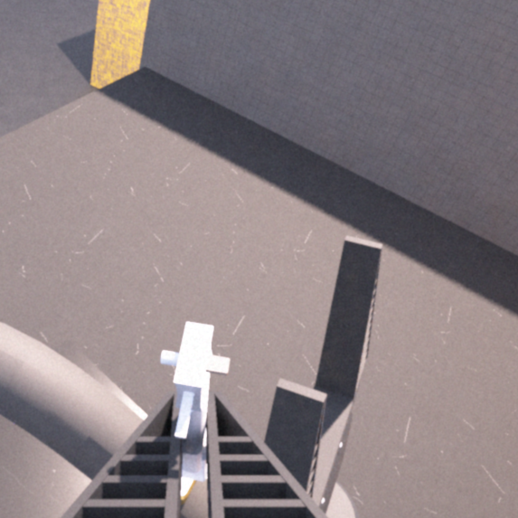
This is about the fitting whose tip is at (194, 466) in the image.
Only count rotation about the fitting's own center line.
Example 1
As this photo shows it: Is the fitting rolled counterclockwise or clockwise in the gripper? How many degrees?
clockwise, 10°
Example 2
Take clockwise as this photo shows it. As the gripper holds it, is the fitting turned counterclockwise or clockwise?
clockwise
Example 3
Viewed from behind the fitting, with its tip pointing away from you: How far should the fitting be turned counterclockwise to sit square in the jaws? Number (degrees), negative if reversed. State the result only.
10
